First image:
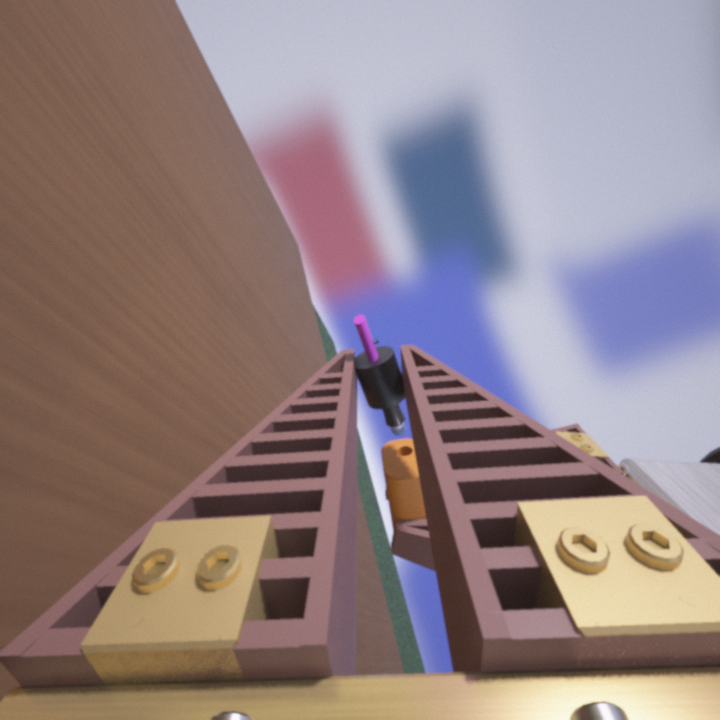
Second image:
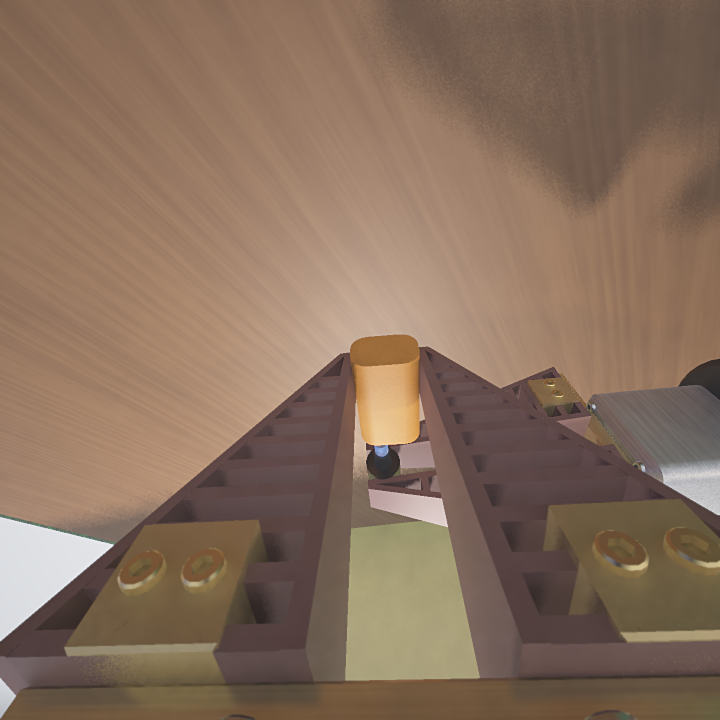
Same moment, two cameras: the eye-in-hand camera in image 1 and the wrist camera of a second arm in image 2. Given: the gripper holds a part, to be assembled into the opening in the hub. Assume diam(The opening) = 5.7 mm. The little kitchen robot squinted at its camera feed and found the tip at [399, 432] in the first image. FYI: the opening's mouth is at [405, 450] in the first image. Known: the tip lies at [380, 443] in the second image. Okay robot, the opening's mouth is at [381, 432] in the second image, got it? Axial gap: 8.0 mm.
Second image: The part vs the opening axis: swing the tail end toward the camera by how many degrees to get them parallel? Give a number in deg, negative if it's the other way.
10
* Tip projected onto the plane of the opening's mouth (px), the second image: [379, 430]
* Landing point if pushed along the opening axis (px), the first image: [402, 449]
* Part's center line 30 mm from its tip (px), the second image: [384, 475]

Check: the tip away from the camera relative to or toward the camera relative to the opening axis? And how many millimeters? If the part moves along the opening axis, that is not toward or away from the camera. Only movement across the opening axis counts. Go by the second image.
Away, 1.1 mm

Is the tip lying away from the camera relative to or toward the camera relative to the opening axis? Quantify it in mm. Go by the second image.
Away, 1.1 mm
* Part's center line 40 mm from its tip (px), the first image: [365, 336]
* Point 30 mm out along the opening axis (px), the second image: [386, 478]
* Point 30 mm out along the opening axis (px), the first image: [396, 380]
